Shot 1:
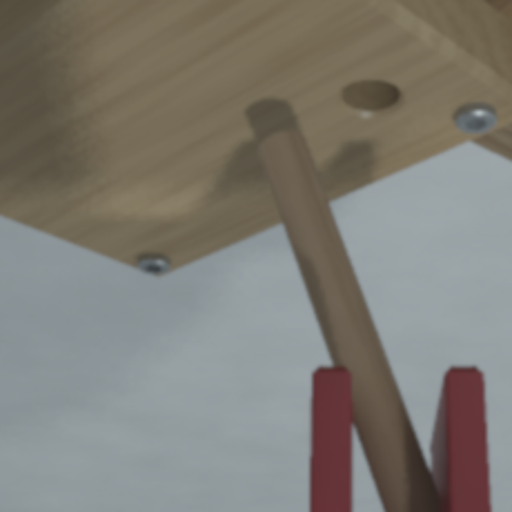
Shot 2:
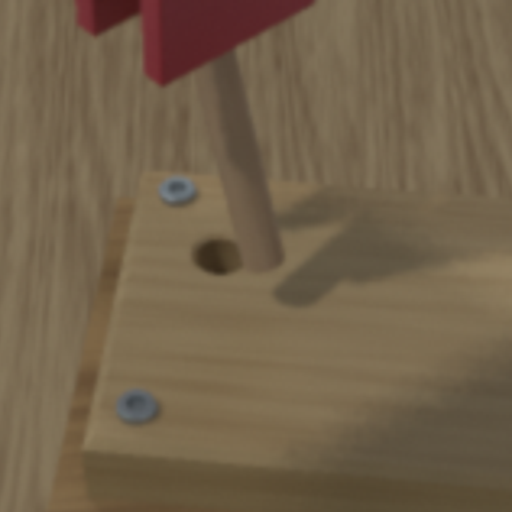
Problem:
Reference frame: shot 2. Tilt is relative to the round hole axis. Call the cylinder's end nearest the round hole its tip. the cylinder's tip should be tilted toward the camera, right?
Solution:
no

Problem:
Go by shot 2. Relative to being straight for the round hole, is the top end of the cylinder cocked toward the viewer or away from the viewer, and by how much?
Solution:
Away from the viewer, 13°

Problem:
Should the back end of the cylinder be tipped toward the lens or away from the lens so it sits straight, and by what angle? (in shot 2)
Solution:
Toward the lens, 13°

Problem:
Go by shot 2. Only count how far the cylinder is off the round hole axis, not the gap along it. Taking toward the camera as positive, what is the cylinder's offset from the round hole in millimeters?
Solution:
8.1 mm

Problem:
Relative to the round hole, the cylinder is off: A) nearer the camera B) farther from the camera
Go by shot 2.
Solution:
A

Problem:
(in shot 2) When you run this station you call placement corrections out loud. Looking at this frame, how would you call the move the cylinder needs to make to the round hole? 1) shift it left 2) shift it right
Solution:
1

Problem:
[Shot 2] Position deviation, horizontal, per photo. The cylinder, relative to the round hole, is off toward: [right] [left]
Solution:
Right

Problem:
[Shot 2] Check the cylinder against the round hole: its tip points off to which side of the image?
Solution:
Right

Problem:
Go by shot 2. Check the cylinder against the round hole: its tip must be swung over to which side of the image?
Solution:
Left
